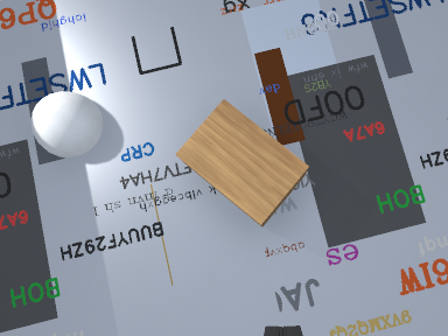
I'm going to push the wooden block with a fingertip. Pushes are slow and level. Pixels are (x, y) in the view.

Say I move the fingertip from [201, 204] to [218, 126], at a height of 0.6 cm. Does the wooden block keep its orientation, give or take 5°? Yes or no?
No
